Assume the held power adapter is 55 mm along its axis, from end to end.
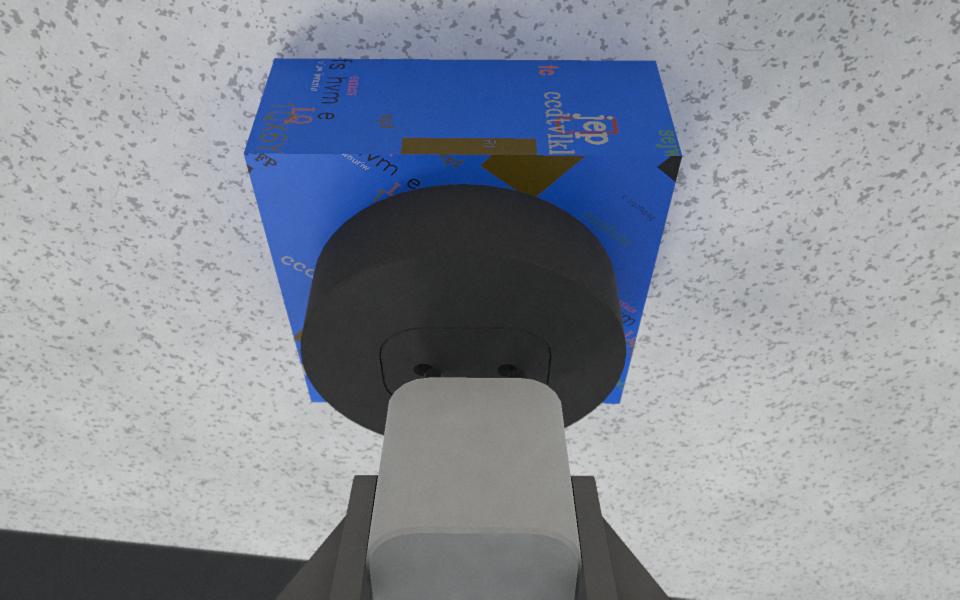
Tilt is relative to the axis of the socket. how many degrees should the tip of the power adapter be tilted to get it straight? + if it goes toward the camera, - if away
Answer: +15°
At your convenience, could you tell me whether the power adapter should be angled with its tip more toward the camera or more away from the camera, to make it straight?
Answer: Toward
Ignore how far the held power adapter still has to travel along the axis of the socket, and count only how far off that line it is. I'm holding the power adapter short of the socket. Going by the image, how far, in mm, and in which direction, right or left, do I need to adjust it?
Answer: 2 mm, left
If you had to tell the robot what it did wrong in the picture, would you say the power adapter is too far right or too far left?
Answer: I'd say it's too far right.
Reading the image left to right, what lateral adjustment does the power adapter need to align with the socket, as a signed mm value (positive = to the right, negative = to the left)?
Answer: -2 mm
